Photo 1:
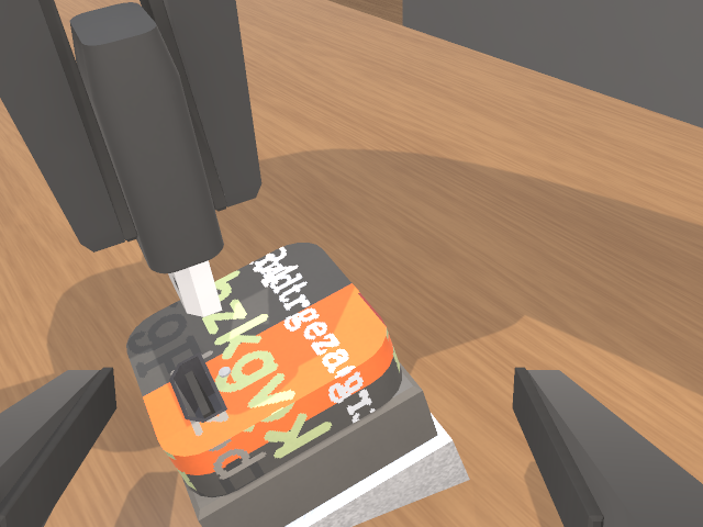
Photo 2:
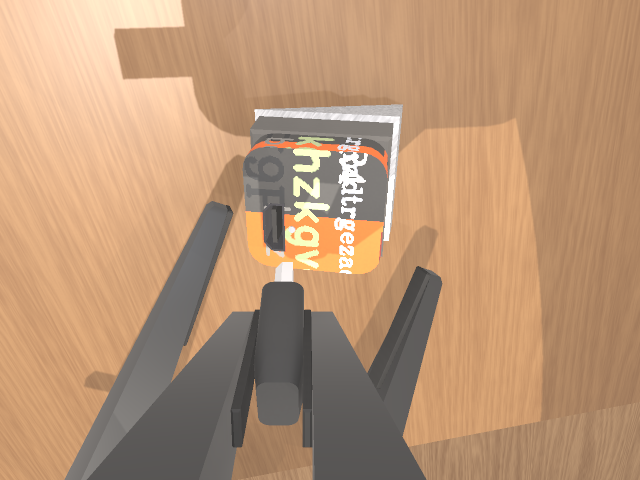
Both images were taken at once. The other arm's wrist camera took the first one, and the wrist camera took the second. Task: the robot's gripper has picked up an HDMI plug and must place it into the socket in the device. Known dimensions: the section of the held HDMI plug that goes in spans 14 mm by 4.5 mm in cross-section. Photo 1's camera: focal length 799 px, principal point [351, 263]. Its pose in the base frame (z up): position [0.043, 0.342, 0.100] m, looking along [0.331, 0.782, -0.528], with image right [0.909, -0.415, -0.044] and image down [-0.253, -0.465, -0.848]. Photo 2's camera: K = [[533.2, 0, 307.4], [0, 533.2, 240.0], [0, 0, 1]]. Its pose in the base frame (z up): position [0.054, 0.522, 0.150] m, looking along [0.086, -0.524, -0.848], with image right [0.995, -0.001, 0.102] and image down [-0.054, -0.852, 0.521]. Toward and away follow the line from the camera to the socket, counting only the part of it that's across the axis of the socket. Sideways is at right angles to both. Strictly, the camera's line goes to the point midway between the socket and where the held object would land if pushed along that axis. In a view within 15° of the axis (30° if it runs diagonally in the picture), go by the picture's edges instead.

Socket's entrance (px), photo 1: [195, 389]
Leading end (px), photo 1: [193, 290]
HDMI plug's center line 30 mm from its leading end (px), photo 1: [134, 96]
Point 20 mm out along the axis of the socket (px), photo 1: [141, 298]
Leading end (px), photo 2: [284, 283]
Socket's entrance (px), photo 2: [273, 227]
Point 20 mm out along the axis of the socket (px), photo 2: [257, 266]
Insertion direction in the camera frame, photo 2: [0.16, -0.52, 0.84]
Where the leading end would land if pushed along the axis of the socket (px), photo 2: [298, 243]
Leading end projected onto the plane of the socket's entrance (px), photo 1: [243, 383]
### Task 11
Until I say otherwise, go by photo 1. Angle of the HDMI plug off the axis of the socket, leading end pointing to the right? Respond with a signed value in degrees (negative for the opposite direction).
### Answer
-9.1
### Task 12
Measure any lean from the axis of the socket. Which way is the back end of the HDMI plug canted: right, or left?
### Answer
It's canted right.
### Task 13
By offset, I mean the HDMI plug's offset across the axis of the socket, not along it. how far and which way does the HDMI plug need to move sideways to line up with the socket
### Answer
7 mm left
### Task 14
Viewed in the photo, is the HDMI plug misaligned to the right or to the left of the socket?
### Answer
Right
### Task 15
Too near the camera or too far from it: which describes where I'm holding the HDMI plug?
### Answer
Too near the camera.
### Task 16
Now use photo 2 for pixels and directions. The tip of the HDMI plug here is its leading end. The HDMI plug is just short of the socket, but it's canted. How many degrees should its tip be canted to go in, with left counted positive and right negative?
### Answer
-9.5°
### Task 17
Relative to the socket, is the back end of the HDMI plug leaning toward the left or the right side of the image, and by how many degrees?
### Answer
Toward the right side, 9.5 degrees
